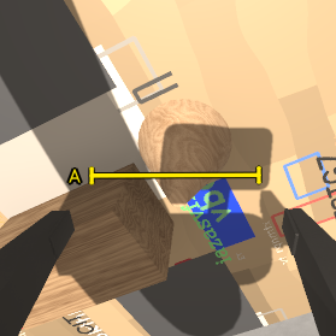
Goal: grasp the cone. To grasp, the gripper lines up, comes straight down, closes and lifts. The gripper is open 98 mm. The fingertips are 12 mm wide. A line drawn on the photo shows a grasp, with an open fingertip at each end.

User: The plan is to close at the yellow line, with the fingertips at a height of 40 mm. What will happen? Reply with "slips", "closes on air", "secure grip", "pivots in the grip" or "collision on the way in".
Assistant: secure grip
